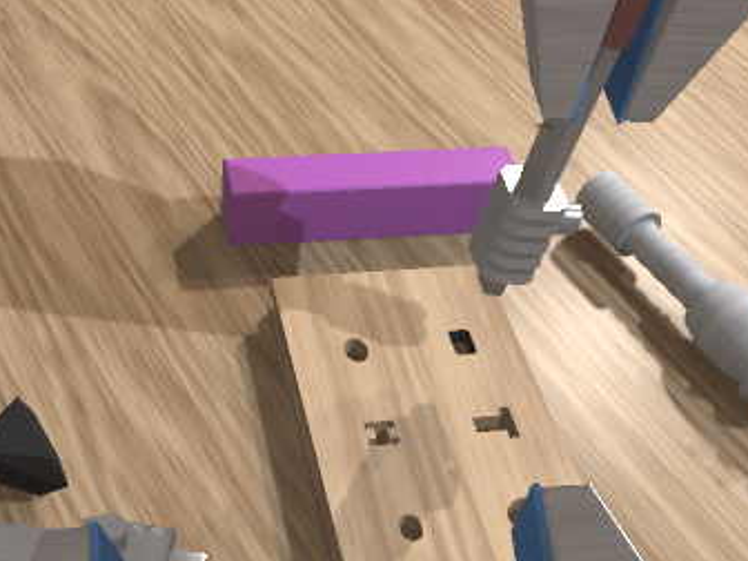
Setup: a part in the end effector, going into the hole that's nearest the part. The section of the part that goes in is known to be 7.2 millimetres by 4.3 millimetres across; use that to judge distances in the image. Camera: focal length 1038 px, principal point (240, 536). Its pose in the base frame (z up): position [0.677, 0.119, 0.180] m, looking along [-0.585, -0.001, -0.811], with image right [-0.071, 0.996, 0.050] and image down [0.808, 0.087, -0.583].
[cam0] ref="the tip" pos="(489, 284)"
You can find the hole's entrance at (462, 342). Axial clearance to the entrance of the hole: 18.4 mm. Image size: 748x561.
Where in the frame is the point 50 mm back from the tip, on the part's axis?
(587, 70)

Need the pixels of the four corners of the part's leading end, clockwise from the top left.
(475, 273), (493, 274), (502, 296), (484, 295)

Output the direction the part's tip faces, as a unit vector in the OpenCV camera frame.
[-0.17, 0.59, 0.79]

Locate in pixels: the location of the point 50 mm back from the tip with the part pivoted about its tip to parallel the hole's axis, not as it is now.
(556, 70)

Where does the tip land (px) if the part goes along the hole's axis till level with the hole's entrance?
(469, 346)

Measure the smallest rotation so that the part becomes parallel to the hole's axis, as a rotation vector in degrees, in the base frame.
[7, 2, 0]

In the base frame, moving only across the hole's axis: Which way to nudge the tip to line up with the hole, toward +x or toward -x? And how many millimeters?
-x, 1.1 mm

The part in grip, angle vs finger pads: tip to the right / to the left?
Left

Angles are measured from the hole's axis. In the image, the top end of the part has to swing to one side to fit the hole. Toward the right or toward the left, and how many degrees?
Toward the left, 6°

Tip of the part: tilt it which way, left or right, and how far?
6° to the right

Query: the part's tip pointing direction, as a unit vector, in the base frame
[0.03, -0.12, -0.99]

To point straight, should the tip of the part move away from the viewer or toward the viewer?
away

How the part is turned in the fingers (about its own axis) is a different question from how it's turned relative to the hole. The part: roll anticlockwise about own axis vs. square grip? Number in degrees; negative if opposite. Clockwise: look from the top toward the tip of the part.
8

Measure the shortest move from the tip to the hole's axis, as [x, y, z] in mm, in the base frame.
[-1.1, -1.7, 0.0]
